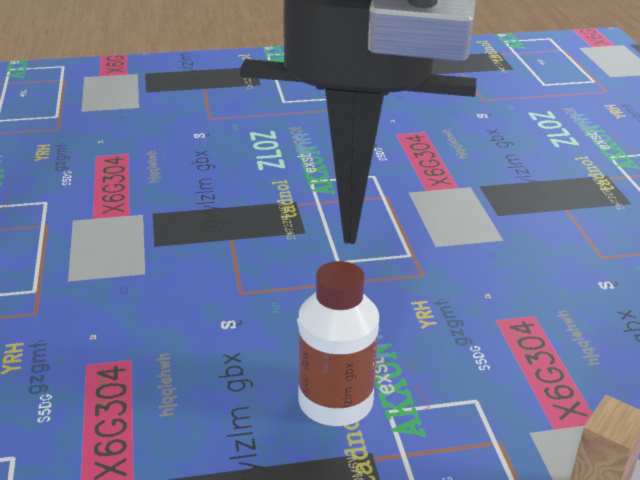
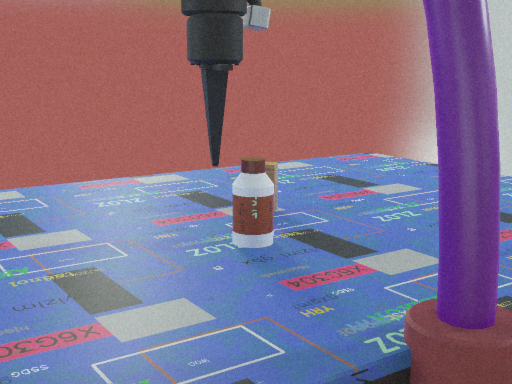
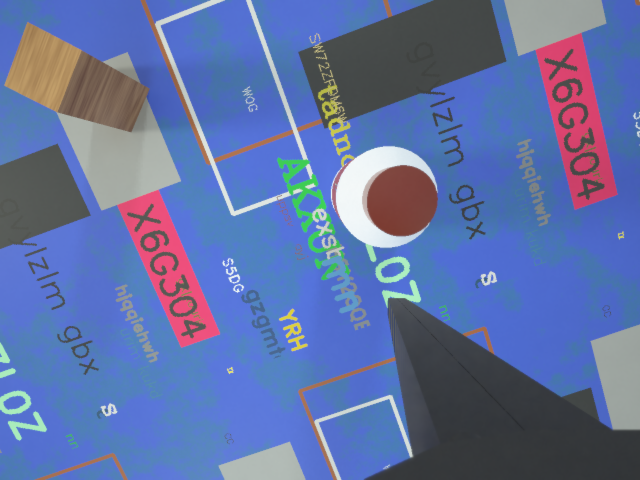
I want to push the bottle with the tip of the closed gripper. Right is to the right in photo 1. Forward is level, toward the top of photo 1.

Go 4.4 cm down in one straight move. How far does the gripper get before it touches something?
All the way
